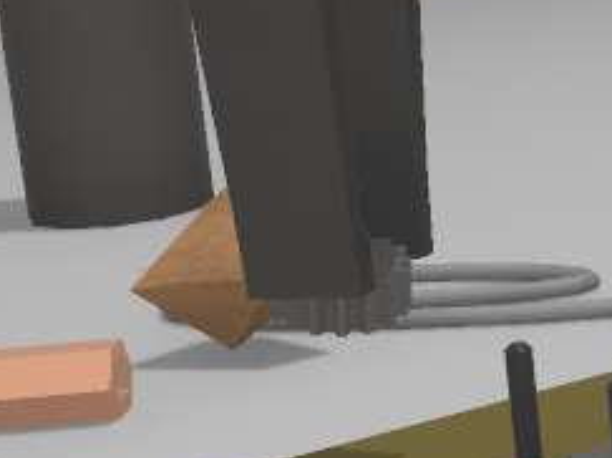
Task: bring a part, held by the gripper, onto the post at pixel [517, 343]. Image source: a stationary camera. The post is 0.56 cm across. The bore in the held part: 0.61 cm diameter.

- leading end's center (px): (341, 304)
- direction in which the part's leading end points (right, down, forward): [-0.05, 0.91, 0.41]
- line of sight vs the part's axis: 63°
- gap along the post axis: 10 mm
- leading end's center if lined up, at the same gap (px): (512, 292)
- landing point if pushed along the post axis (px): (347, 354)
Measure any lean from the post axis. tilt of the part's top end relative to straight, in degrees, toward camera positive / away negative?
+14°
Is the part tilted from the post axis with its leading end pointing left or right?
left
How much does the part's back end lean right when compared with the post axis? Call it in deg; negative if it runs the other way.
+5
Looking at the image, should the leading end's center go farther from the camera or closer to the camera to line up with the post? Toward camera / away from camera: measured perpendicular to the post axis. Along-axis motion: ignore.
closer
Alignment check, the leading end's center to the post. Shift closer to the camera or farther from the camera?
closer
